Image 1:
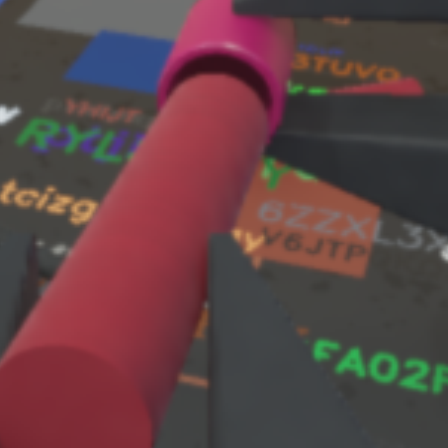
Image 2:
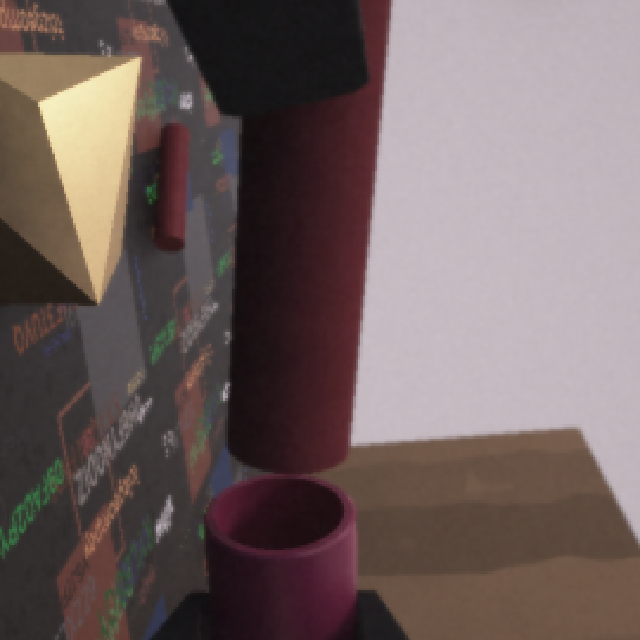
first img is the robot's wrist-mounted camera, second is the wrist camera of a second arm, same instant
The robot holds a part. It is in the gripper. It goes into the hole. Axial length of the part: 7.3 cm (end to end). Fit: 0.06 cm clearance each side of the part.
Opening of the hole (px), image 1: (219, 103)
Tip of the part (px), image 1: (215, 125)
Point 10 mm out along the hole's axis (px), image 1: (209, 133)
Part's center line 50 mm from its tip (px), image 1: (131, 294)
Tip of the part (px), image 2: (288, 444)
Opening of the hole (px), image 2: (279, 511)
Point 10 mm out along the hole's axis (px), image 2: (277, 443)
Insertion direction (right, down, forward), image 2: [0.01, 0.93, 0.38]
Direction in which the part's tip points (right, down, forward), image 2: [-0.08, 0.94, 0.34]
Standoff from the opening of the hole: 10 mm
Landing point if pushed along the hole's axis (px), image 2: (290, 514)
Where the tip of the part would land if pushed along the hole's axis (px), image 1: (224, 95)

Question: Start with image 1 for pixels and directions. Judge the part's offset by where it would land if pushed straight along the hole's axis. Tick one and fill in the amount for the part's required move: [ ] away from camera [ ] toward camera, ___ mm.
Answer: Away from camera, 2 mm

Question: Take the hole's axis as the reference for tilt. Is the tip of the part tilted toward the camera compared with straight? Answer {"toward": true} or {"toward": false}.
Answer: {"toward": false}

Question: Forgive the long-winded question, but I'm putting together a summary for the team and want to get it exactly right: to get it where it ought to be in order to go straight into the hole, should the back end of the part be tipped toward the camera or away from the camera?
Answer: Away

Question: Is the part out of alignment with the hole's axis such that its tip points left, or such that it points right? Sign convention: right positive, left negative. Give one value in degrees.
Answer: +3.6

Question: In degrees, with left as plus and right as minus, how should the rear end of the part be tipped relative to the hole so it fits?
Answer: -3.6°
